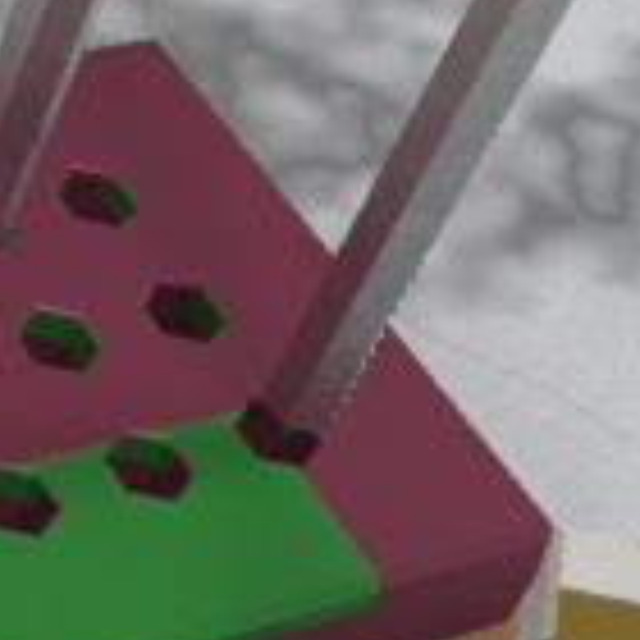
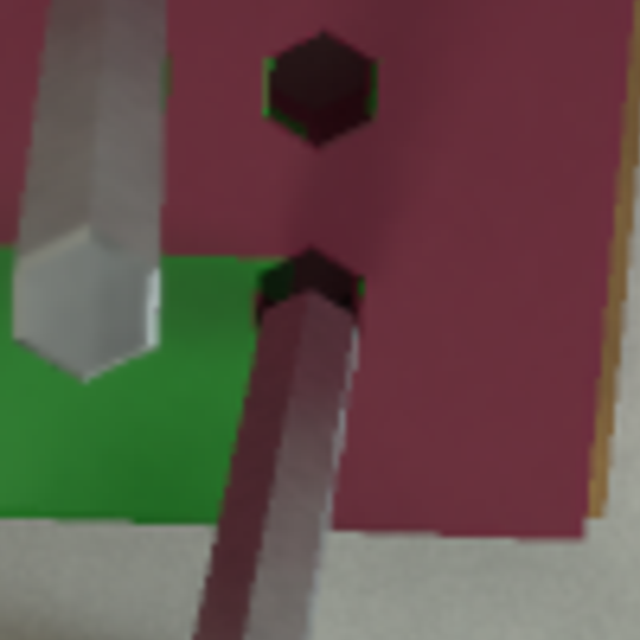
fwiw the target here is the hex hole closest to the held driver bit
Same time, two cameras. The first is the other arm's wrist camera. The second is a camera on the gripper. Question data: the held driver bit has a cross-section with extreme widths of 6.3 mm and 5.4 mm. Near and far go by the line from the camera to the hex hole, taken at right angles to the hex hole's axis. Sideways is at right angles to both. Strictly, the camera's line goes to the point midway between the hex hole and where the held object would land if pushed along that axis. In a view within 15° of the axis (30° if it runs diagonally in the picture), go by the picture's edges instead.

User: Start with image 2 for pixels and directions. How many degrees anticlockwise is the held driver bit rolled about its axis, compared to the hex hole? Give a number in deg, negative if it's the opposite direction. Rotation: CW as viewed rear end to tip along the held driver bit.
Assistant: 2
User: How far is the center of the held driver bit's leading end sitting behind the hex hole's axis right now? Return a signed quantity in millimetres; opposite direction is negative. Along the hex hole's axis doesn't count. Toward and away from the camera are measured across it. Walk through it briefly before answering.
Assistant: Image 2: tip at (309,335), hex hole at (308,304)
Image 1: tip at (299,403), hex hole at (276,431)
Let g be the gap along the axis, d the offset away from image 2's camera, and s the offset to the right in image 2
s ≈ -0.1 mm
In image 2 it looks 1.8 mm out along the axis: 0.33 g + 0.94 d = 1.8
In image 1 it looks 2.6 mm out along the axis: 0.76 g - 0.3 d + 0.58 s = 2.6
Solving: g = 3.7 mm, d = 0.6 mm
Answer: 0.6
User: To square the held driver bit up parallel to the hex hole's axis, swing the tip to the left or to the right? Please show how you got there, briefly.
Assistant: Tip at (309,335)
30 mm back along its center line: (264,575)
If it were straight, that would be at (326,534)
The difference has a component of 65.6 px to the left
At about 19.48 px/mm, that's 65.6 / 19.48 = 3.4 mm
Its rear end leans asin(3.4 / 30) = 7° that way, so its tip points to the right
Answer: Left
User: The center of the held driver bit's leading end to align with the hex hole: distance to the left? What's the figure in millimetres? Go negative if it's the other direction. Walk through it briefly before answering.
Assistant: Tip at (309,335), hex hole at (308,304)
Gap along the axis ≈ 3.8 mm
Pushed straight in, it lands at (307,314)
Its miss has a component of 1.7 px to the left
Scale that way ≈ 16.78 px/mm
Offset = 1.7 / 16.78 = 0.1 mm
Answer: -0.1
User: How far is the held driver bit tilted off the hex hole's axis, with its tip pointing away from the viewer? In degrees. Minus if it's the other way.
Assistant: -4
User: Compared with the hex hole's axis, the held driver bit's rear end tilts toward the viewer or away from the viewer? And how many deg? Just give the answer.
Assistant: 4 degrees away
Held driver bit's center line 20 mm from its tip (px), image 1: (392,234)
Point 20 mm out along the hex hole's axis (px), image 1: (376,243)
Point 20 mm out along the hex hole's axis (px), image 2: (319,426)
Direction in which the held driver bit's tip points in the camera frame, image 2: [0.08, -0.45, 0.89]
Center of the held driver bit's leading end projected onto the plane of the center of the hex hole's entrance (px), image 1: (281,437)
